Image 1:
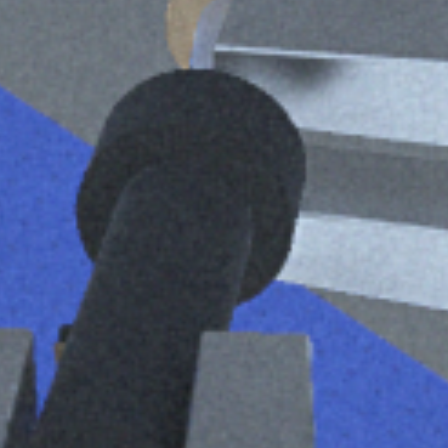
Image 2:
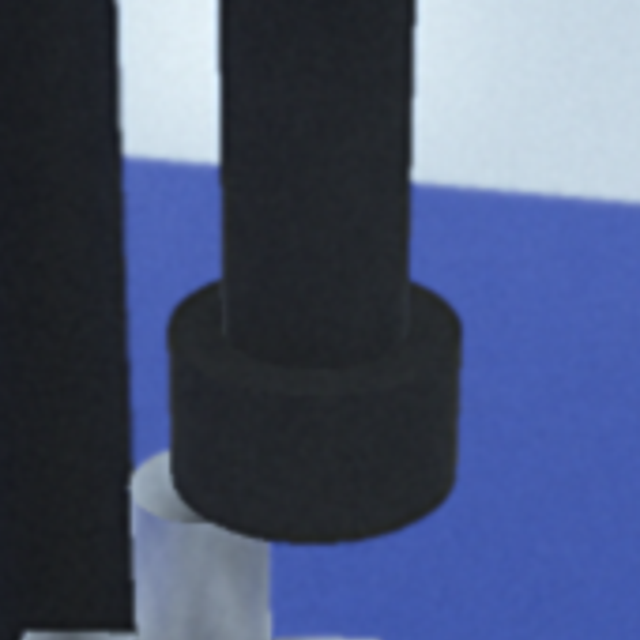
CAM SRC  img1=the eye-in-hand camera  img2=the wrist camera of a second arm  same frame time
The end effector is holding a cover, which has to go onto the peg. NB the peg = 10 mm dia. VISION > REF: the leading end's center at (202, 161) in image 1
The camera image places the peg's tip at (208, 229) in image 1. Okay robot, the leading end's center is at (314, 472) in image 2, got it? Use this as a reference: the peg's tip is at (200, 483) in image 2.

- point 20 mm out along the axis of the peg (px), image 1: (191, 338)
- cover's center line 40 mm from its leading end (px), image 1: (132, 391)
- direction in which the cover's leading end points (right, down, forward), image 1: [0.07, -0.43, 0.90]
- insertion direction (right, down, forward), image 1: [0.01, -0.43, 0.90]
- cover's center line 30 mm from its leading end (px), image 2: (316, 80)
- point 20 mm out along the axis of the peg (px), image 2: (194, 239)
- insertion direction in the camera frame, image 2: [-0.05, 0.85, 0.52]
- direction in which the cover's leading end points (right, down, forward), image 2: [-0.04, 0.88, 0.46]
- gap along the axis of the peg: 1 mm
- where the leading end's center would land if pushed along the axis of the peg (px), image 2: (314, 481)
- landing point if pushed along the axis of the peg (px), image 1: (203, 157)

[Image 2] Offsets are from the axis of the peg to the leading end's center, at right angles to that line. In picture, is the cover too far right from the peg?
Yes

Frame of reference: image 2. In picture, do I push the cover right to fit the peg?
No

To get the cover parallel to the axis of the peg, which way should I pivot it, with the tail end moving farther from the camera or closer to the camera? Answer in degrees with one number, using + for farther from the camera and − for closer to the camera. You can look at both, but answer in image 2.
-4

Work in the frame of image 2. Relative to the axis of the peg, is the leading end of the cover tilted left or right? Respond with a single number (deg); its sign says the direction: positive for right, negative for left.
0
